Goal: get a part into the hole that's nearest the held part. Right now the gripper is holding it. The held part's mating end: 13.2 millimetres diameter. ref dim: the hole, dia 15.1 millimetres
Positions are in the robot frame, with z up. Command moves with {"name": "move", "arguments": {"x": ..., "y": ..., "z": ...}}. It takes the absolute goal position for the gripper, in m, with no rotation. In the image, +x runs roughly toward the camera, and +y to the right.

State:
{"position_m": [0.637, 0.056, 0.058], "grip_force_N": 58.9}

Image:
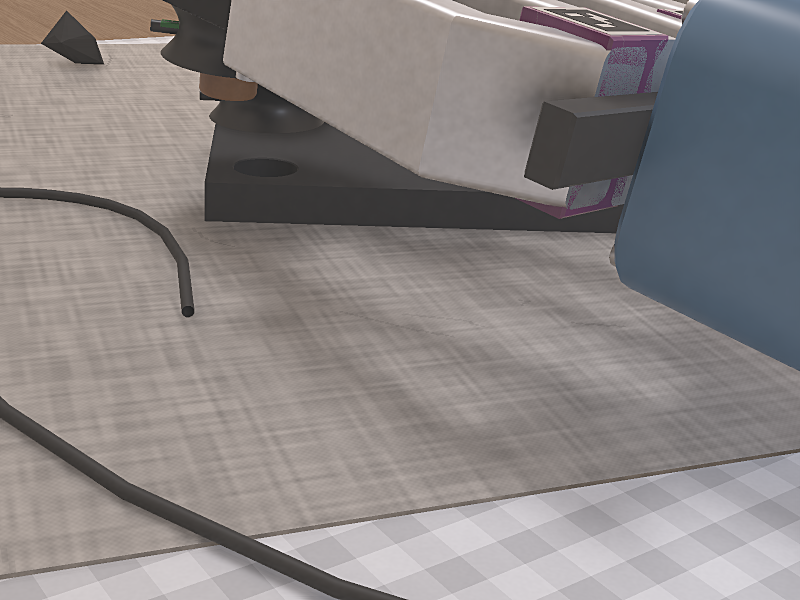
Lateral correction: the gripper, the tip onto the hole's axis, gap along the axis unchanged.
{"name": "move", "arguments": {"x": 0.636, "y": 0.065, "z": 0.058}}
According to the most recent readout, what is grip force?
58.9 N
